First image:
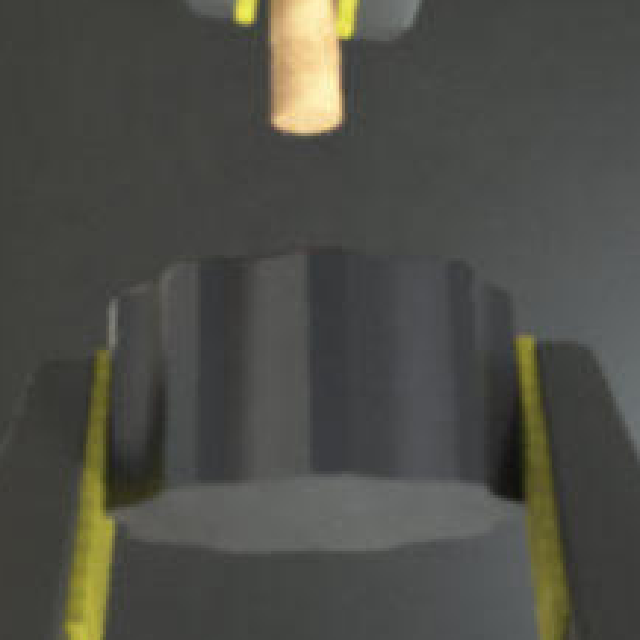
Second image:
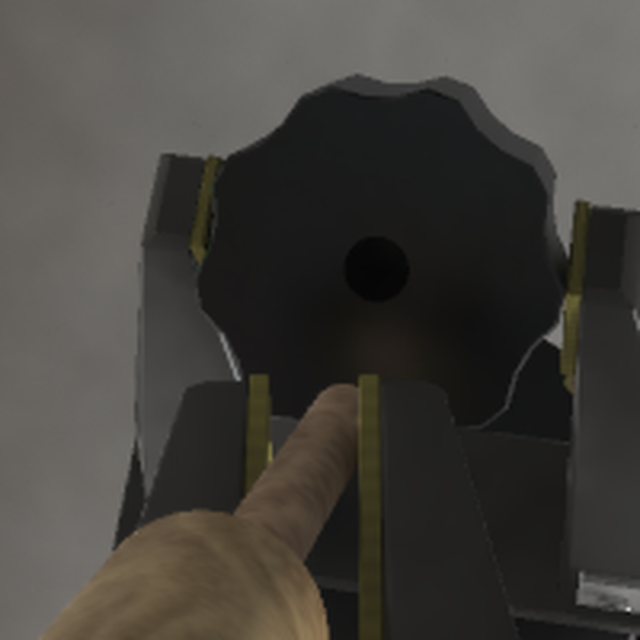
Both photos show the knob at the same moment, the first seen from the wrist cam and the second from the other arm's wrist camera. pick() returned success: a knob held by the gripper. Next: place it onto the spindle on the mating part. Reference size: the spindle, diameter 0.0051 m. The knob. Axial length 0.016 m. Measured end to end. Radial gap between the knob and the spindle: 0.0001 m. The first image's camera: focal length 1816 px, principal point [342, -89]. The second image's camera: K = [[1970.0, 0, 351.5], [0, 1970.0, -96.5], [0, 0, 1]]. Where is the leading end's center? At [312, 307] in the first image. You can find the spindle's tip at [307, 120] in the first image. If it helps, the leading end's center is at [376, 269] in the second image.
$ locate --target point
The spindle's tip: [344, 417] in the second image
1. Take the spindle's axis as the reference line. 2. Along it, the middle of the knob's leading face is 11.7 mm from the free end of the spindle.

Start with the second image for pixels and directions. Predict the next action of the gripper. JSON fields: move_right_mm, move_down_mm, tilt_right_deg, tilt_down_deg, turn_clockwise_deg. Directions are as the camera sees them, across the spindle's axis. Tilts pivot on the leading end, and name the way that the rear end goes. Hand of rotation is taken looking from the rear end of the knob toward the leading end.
{"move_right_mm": -0.8, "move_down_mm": 9.4, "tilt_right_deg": 0, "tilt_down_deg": 0, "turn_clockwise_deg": 0}
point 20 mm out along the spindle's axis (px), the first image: [313, 385]
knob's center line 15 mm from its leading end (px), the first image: [316, 508]
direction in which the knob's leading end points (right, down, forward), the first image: [-0.03, -0.88, 0.47]
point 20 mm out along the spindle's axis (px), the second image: [380, 362]
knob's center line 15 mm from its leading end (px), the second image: [398, 242]
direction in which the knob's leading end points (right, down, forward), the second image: [-0.14, -0.02, -0.99]
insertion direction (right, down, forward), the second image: [-0.15, -0.02, -0.99]
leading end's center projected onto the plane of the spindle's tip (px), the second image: [355, 294]
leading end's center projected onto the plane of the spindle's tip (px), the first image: [308, 164]
